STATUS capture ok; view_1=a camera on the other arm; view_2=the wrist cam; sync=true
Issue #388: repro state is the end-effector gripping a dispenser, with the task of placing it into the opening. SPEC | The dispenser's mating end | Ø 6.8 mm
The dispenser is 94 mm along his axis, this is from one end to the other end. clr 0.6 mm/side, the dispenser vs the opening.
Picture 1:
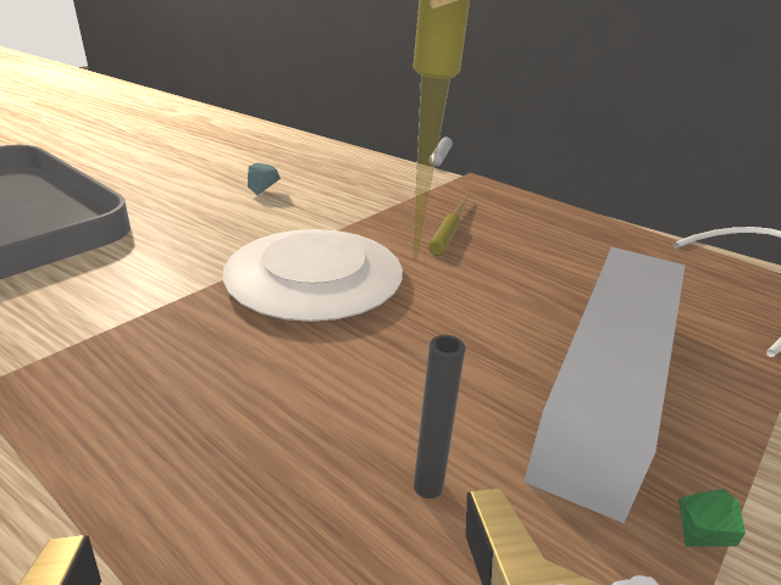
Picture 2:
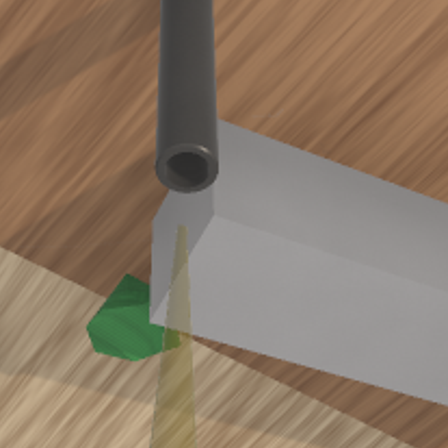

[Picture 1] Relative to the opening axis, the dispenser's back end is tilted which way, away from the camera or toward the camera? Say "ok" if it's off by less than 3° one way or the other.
ok
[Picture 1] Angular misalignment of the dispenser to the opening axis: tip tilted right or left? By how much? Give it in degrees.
1.4° left
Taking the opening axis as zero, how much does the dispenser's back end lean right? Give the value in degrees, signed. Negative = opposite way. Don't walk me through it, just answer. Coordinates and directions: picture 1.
1.4
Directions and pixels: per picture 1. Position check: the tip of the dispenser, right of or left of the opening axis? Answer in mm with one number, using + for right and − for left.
-12
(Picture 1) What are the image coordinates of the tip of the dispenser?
[414, 260]
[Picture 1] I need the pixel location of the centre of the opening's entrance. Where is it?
[447, 344]
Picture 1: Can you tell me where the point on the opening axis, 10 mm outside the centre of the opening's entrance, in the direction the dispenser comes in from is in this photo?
[451, 317]
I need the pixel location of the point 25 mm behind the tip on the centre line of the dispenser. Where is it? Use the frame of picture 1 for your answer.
[424, 174]
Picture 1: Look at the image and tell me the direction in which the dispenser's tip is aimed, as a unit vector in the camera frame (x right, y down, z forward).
[-0.08, 0.82, 0.57]
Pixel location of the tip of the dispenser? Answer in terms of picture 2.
[182, 228]
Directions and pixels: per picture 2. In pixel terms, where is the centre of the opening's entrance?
[187, 170]
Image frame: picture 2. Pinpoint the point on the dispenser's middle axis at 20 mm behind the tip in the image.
[177, 330]
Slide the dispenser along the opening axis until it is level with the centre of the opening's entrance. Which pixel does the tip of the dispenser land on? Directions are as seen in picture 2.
[182, 113]
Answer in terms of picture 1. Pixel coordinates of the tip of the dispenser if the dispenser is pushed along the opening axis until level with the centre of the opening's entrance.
[407, 343]
